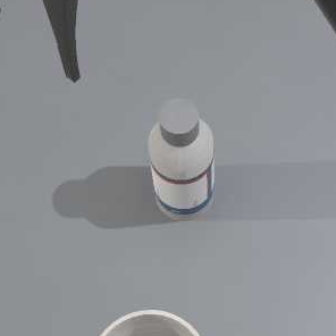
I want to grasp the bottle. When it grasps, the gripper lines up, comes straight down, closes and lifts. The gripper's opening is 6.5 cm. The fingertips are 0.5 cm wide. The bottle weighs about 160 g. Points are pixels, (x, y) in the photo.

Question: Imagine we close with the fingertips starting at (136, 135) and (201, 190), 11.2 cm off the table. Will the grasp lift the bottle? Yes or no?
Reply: No
